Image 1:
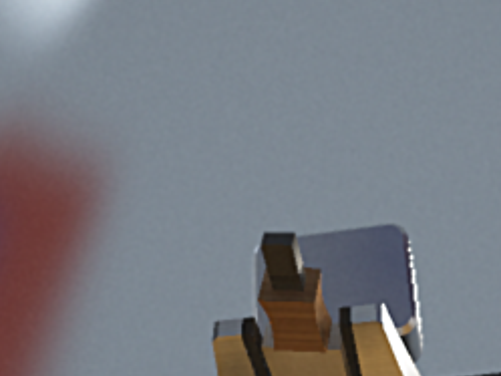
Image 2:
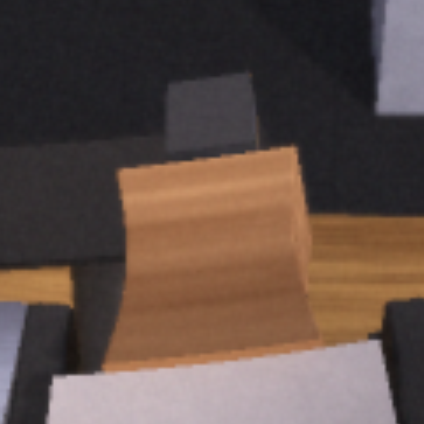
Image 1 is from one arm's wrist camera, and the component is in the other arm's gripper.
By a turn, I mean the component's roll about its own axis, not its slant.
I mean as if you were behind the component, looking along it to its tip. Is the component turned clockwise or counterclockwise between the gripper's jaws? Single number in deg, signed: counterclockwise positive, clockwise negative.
8.5
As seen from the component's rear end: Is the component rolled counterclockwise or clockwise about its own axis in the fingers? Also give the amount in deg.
8.5 degrees counterclockwise
